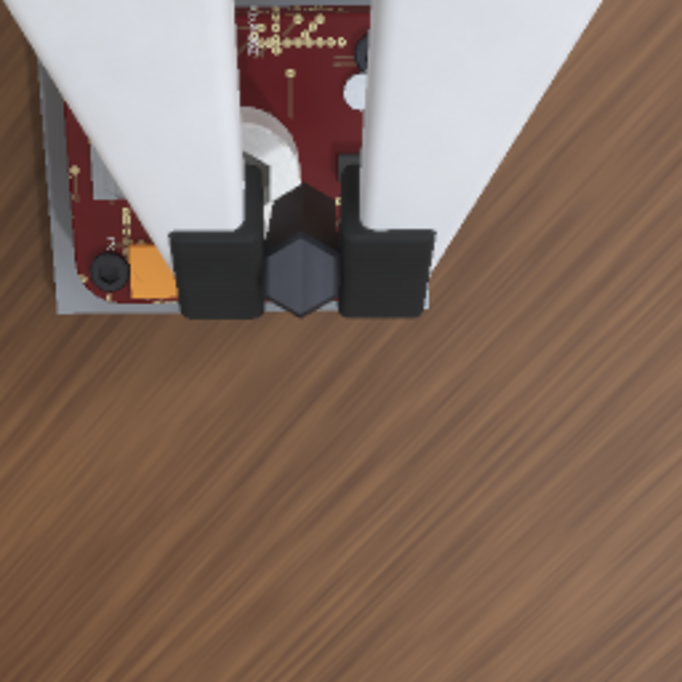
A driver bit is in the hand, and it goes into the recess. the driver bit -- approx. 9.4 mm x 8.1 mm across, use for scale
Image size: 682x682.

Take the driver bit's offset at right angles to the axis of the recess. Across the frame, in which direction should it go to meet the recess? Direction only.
left
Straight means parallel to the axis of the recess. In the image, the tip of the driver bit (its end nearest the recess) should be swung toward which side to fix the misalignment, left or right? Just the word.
left
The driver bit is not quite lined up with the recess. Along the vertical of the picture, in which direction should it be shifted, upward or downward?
Upward
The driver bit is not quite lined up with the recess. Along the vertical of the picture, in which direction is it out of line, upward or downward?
Downward
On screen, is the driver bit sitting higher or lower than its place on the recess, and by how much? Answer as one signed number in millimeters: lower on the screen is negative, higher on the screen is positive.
-1.1 mm
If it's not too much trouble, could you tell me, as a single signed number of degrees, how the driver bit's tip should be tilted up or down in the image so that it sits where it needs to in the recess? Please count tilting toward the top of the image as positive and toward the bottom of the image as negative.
+6°
